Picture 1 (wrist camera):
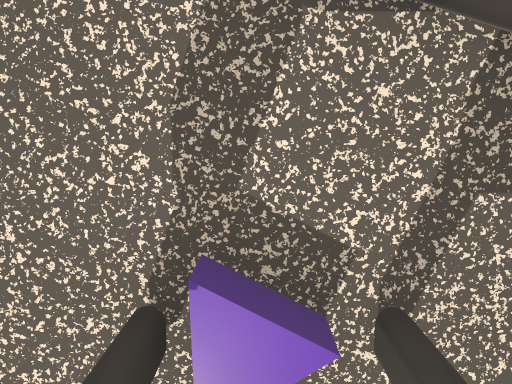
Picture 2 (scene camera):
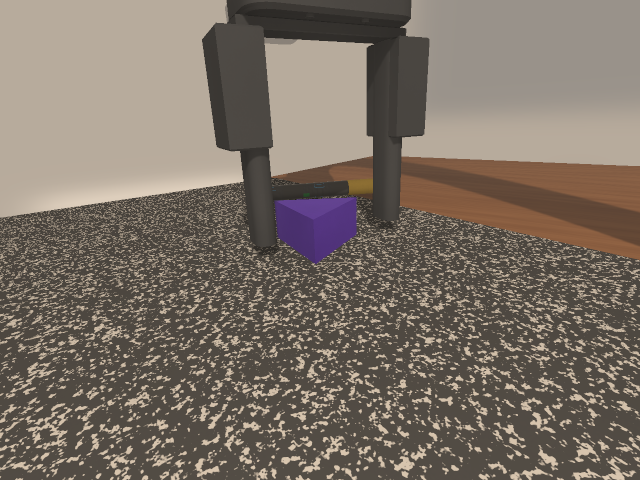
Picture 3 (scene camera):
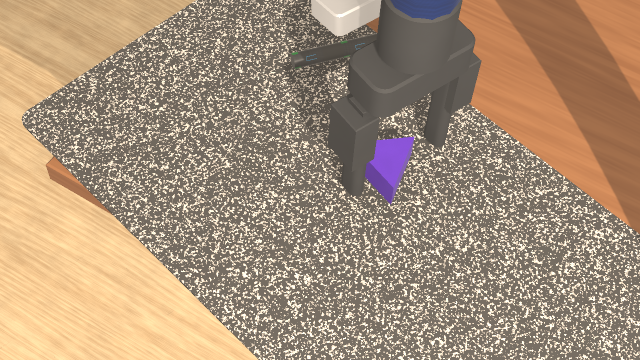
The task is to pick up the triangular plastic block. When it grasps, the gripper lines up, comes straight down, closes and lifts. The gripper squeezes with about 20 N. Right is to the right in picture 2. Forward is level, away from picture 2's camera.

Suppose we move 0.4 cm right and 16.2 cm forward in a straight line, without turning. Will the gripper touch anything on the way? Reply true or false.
true
